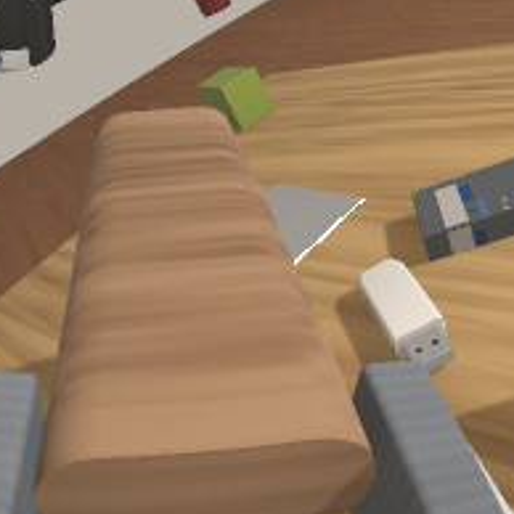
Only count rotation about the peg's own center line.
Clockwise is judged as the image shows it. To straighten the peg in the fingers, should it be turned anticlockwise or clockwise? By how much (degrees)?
4.5 deg clockwise
